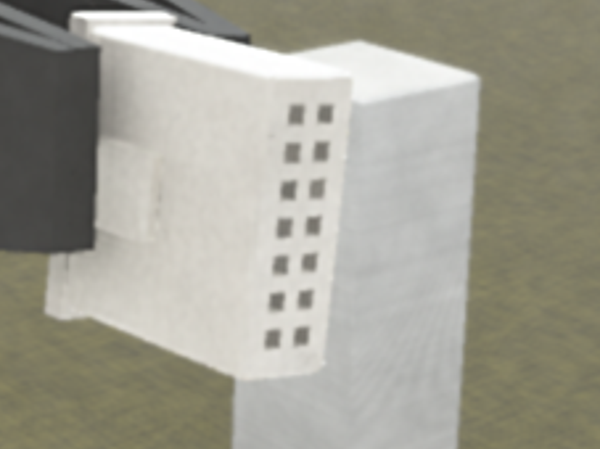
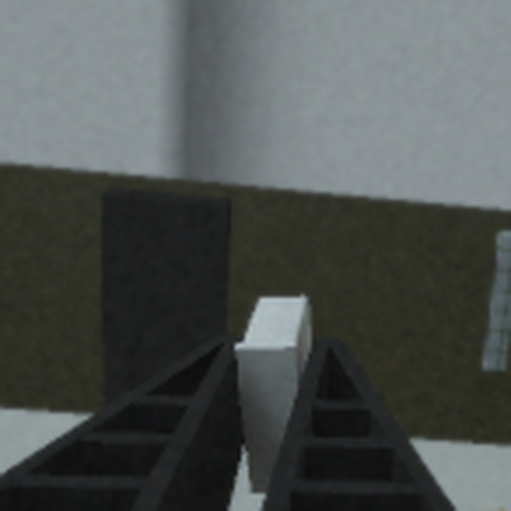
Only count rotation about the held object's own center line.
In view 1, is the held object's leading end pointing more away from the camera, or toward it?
toward
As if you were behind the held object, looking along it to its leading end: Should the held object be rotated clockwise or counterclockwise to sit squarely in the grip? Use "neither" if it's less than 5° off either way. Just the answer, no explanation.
neither
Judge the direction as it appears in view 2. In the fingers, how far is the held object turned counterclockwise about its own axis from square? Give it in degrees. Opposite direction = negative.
3
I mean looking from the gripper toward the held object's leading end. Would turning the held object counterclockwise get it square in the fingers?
no
